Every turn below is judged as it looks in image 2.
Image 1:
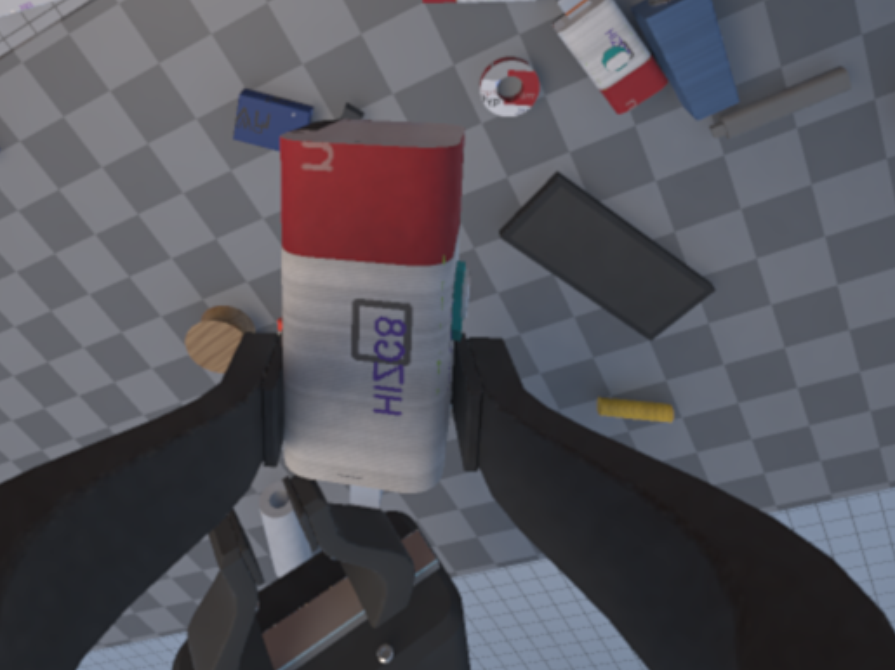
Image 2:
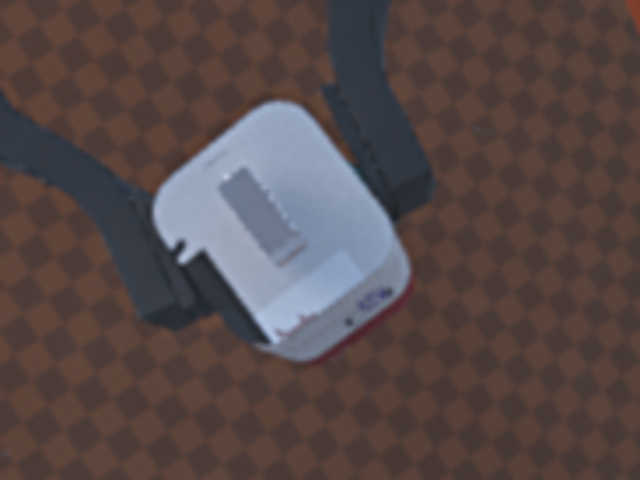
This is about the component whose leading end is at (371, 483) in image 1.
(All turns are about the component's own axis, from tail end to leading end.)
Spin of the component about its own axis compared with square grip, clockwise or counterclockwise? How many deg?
11° counterclockwise
